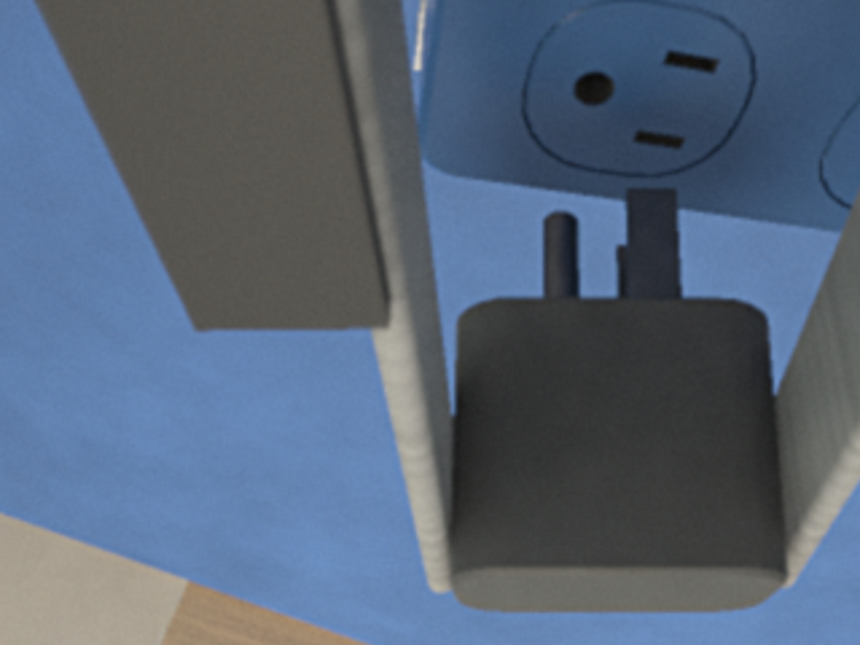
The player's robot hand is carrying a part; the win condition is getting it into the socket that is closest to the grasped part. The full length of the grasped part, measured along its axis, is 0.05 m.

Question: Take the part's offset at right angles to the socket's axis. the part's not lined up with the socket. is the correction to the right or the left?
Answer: to the right

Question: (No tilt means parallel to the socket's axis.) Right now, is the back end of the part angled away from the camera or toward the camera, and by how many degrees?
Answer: Away from the camera, 10 degrees

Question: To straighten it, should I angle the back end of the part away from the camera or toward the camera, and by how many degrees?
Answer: Toward the camera, 10 degrees

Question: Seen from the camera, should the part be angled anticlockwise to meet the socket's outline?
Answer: No

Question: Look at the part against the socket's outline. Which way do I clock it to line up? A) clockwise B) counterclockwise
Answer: A

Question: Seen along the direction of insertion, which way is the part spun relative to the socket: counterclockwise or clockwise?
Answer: It's spun counterclockwise.

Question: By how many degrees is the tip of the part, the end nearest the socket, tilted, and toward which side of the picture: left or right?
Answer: 3° to the right

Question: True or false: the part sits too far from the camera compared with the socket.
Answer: True

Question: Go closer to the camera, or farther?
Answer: Closer.

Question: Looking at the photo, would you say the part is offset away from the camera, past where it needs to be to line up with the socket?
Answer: Yes
